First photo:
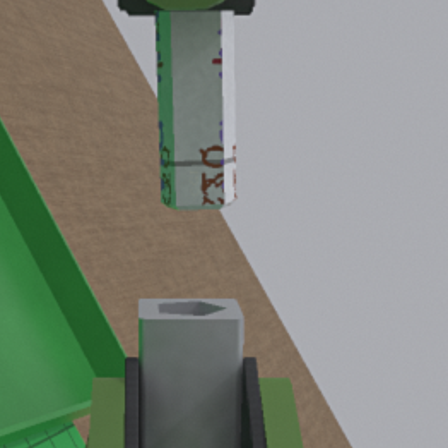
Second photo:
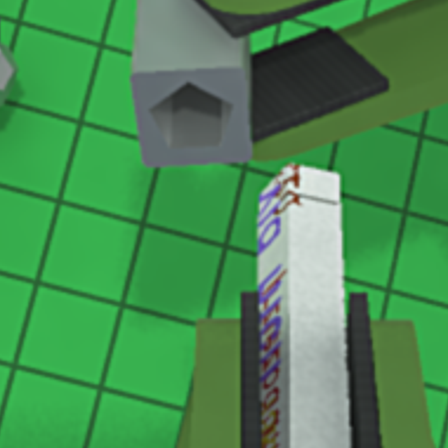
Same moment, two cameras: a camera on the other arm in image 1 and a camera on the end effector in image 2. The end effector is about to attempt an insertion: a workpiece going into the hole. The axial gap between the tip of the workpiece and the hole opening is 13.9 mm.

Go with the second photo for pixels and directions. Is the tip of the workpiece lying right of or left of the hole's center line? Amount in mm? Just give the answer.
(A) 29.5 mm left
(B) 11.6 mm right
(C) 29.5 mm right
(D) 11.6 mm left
B
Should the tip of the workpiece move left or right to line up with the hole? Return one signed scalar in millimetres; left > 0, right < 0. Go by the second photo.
11.6
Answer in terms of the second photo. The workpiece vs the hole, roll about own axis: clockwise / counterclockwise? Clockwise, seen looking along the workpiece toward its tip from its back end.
Counterclockwise
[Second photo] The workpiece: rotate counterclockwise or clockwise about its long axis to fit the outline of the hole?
Clockwise
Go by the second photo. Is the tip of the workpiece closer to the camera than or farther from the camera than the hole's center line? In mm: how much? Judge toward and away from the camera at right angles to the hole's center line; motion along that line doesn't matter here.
1.1 mm closer
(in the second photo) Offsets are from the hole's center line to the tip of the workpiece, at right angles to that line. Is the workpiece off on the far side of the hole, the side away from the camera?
No
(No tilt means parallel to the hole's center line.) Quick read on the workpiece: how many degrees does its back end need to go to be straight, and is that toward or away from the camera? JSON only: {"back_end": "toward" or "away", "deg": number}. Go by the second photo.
{"back_end": "toward", "deg": 2}
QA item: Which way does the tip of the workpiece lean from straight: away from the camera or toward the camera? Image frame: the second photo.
The tip leans 2° toward the camera.
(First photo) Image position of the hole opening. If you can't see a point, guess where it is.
(189, 308)
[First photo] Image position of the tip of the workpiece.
(199, 207)
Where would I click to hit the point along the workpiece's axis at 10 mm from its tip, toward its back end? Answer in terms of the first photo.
(197, 114)
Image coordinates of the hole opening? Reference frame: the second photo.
(192, 118)
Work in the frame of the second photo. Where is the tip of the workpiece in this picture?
(303, 191)
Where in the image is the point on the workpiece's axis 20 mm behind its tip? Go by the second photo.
(305, 335)
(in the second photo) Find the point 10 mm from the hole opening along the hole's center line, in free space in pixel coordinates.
(189, 176)
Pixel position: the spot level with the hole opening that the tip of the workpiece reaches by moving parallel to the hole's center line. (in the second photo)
(299, 109)
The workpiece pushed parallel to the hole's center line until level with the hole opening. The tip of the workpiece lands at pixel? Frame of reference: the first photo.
(197, 329)
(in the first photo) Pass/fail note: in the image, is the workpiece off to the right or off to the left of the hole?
Off to the right
